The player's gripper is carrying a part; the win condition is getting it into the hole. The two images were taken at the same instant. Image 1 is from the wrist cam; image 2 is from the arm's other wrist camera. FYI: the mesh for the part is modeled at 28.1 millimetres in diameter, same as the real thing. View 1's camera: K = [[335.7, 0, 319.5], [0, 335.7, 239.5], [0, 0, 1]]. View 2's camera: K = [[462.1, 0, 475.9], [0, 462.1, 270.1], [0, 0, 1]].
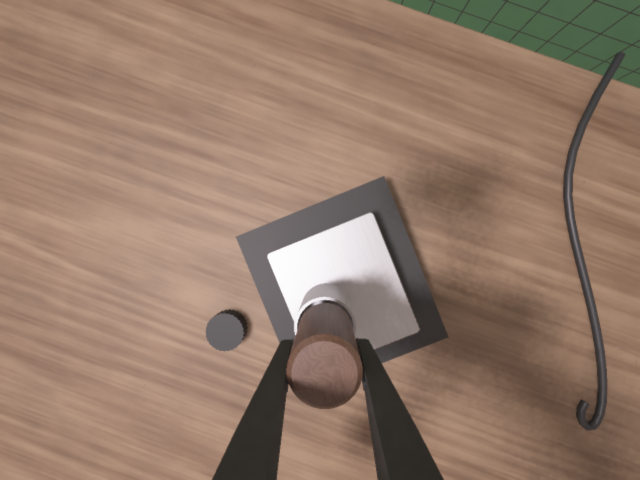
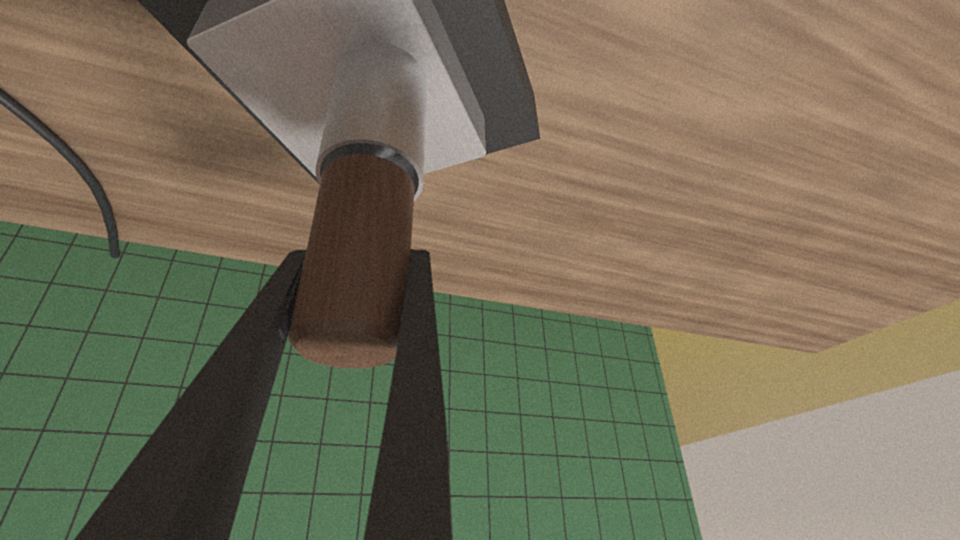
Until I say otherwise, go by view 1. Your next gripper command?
It's lined up and straight, so push it straight in.
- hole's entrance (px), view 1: (325, 327)
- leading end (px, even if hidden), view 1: (325, 328)
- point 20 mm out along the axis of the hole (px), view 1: (324, 340)
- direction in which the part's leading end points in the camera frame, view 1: [0.02, -0.03, 1.00]
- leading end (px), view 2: (369, 182)
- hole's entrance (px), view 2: (370, 179)
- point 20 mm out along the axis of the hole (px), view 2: (363, 231)
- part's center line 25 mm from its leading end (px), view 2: (360, 249)
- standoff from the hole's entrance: 1.3 mm
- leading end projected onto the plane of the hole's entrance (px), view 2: (369, 179)
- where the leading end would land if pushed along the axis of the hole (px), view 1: (325, 327)
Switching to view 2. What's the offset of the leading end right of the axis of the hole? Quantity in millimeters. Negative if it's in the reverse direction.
-0.2
